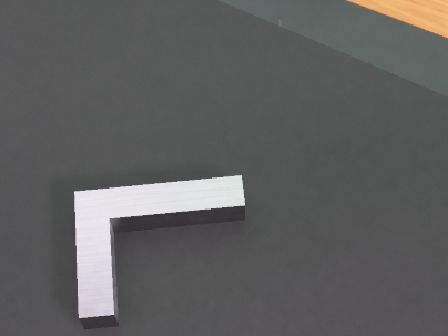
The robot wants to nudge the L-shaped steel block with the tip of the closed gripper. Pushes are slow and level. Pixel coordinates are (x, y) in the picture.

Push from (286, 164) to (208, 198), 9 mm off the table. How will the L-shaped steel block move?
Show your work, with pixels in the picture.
In the picture, it goes mostly left.
The center of mass is at (137, 230).
The push's line passes through the center of mass.
Pushing left, through the center of mass, slides it with almost no turn.
Answer: It slides along with almost no turn.
